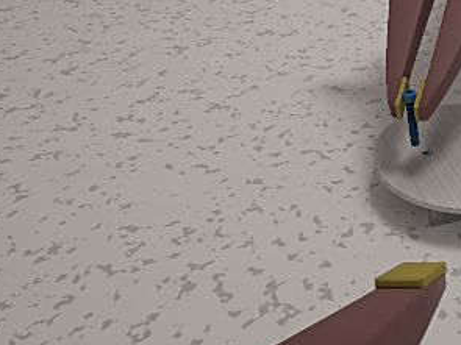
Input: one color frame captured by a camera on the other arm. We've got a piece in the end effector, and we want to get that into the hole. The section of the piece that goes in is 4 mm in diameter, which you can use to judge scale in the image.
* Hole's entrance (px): [427, 152]
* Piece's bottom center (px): [415, 144]
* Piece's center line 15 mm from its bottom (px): [411, 114]
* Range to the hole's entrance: 27.9 cm
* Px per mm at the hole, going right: 2.3
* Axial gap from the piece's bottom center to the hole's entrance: 6 mm
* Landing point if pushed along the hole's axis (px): [415, 156]
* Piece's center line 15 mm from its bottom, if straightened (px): [414, 114]
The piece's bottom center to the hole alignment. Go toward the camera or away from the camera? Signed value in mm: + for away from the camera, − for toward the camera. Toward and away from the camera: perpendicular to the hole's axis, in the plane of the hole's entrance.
3
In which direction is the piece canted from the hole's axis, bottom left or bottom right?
Right
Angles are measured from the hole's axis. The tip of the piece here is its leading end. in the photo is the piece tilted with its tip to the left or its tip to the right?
right
